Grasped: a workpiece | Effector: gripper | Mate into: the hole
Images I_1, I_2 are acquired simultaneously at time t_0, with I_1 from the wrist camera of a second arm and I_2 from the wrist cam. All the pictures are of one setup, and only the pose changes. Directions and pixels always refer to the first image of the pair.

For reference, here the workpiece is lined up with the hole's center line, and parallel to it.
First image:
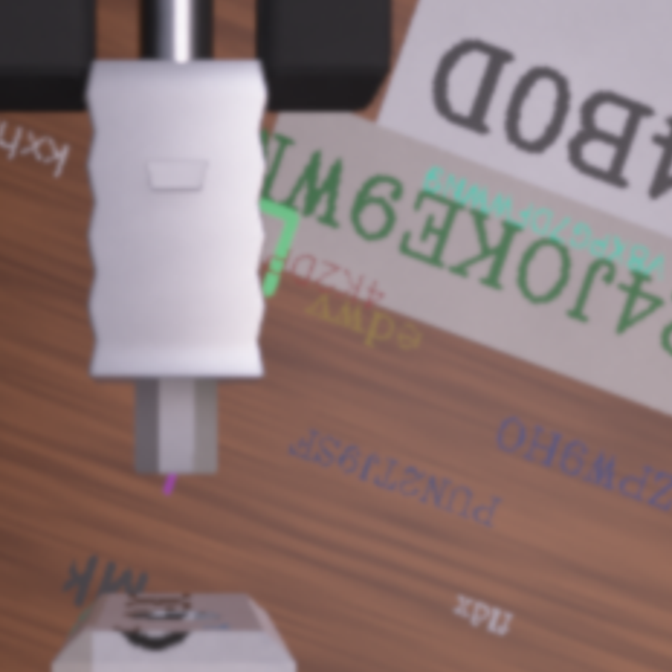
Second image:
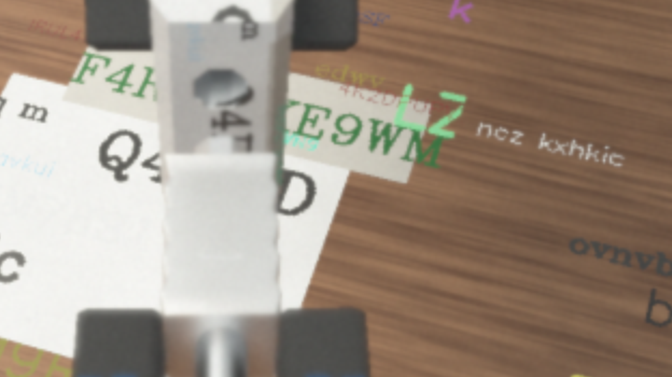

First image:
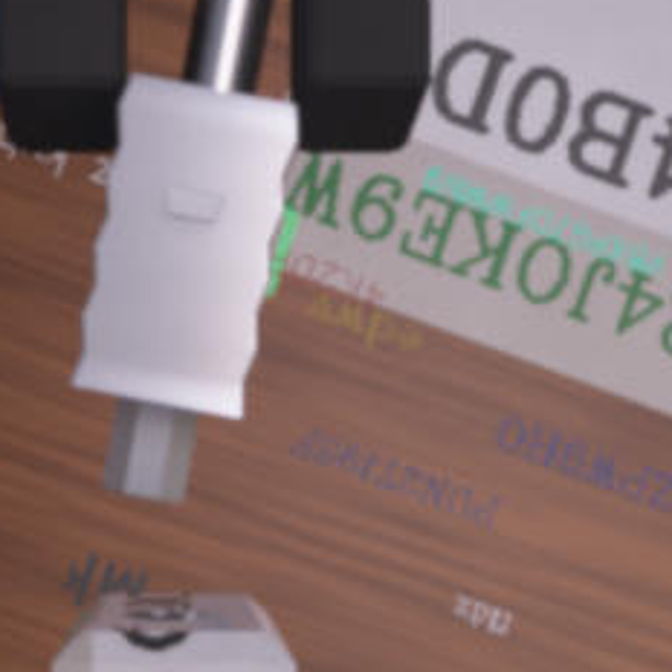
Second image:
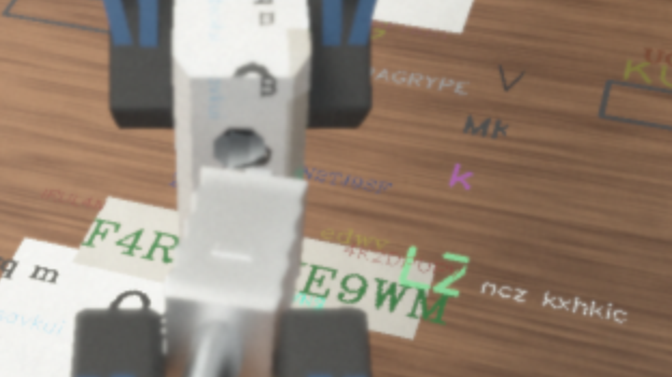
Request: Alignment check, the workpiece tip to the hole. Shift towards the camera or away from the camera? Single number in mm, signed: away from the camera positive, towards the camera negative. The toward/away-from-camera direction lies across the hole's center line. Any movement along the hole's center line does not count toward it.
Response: 0.9
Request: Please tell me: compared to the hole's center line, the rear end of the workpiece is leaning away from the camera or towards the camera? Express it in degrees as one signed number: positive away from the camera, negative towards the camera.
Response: -1.1
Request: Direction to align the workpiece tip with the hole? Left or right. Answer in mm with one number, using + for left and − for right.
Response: -2.3
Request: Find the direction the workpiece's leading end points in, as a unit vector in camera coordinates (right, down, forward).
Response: [-0.19, 0.97, 0.18]
